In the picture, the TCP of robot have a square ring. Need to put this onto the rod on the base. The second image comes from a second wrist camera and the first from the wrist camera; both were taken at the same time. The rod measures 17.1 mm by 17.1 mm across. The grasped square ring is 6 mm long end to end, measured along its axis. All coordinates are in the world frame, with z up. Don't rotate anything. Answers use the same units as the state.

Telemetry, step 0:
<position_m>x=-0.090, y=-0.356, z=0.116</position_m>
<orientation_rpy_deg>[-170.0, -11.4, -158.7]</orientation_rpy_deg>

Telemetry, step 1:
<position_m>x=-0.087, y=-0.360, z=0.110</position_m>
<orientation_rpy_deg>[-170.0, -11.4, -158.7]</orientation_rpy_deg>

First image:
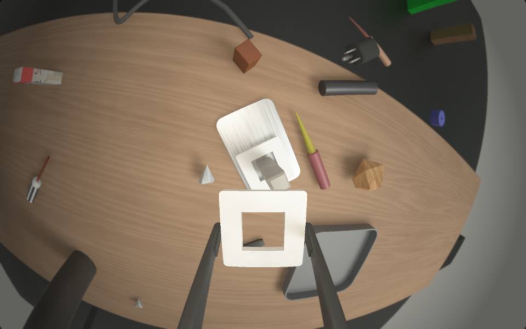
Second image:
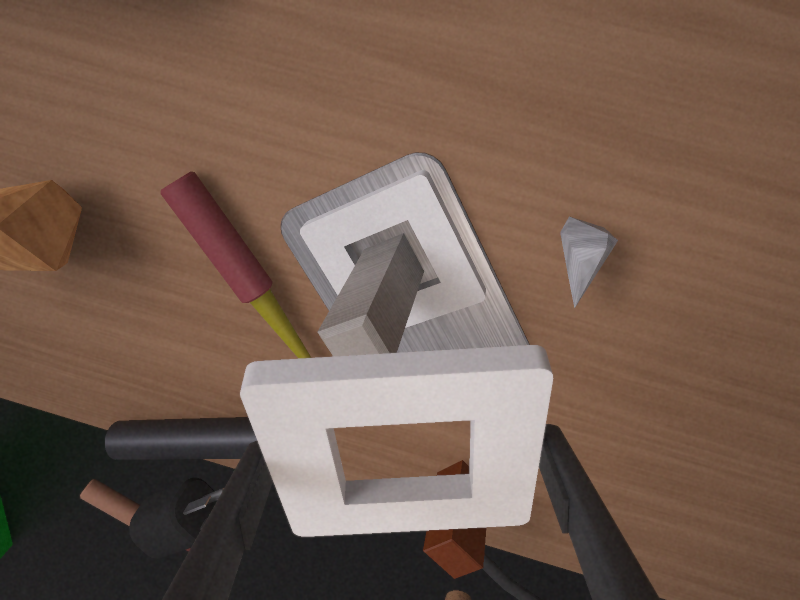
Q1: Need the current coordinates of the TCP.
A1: x=-0.087, y=-0.360, z=0.110
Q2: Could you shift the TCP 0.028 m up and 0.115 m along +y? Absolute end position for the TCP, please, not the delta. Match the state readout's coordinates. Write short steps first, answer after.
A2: Now at x=-0.087, y=-0.360, z=0.110
Move by x=0.000, y=0.115, z=0.028
x: -0.087 + 0.000 = -0.087
y: -0.360 + 0.115 = -0.245
z: 0.110 + 0.028 = 0.138
Answer: x=-0.087, y=-0.245, z=0.138
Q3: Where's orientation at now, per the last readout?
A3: [-170.0, -11.4, -158.7]
